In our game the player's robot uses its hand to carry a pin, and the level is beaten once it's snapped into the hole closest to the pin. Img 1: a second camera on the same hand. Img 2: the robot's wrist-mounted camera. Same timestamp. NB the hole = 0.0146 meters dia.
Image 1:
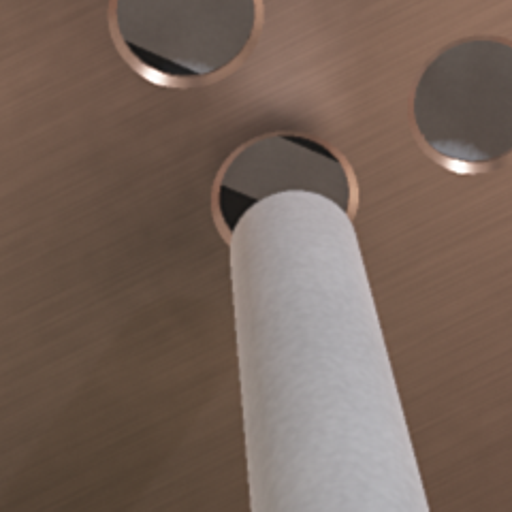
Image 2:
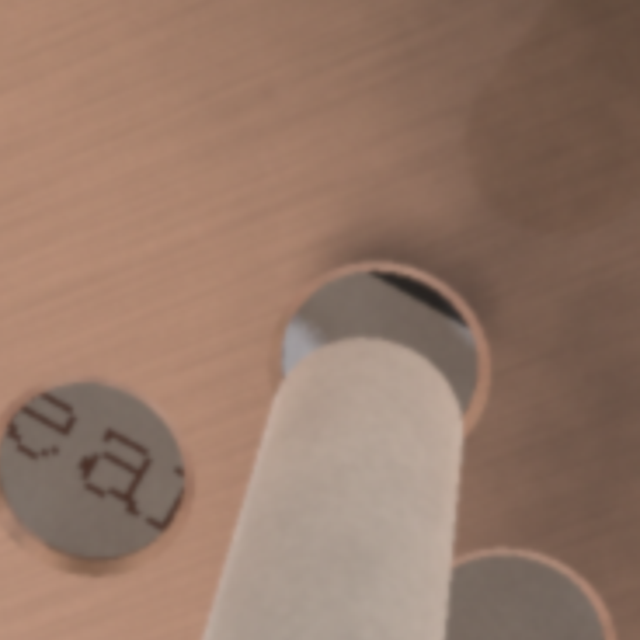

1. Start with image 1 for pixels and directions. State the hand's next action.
It's lined up and straight, so guide it straight in.

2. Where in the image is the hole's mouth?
(285, 199)

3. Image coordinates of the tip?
(293, 249)

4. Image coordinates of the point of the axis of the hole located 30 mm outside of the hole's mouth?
(308, 330)

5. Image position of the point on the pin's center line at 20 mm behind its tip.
(310, 344)

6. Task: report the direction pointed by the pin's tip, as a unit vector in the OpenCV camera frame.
[-0.14, -0.28, 0.95]

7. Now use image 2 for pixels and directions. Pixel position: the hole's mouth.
(378, 368)

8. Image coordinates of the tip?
(366, 428)

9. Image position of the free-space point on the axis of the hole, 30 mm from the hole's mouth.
(343, 544)

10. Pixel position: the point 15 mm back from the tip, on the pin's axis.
(348, 521)

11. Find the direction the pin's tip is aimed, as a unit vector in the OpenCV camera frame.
[0.14, -0.23, 0.96]

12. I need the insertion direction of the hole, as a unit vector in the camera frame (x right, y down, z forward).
[0.14, -0.22, 0.96]

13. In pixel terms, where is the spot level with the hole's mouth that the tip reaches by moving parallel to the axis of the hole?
(378, 364)

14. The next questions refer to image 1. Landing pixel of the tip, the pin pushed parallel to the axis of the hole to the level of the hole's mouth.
(285, 201)
